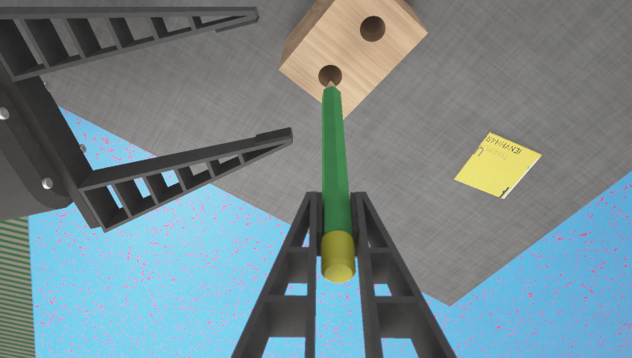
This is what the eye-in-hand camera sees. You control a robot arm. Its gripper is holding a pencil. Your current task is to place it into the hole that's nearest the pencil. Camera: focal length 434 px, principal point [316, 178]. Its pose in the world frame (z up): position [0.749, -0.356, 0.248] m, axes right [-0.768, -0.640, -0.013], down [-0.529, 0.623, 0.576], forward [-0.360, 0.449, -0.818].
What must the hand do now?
It's lined up and straight, so guide it straight in.
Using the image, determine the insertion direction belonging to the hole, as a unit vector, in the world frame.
[0.00, 0.00, -1.00]
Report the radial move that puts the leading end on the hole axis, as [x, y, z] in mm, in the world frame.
[0.0, 0.3, 0.0]
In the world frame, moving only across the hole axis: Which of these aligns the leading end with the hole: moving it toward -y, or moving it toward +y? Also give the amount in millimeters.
0.3 mm +y
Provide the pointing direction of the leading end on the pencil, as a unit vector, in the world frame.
[0.00, 0.00, -1.00]
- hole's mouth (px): [330, 76]
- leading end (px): [330, 81]
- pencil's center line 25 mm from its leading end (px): [331, 104]
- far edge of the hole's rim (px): [330, 87]
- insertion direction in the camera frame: [0.01, -0.58, 0.82]
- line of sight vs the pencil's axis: 22.7°
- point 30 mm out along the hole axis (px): [331, 103]
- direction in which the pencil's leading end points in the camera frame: [0.01, -0.58, 0.82]
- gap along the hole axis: 6.8 mm
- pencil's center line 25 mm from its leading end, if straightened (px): [331, 104]
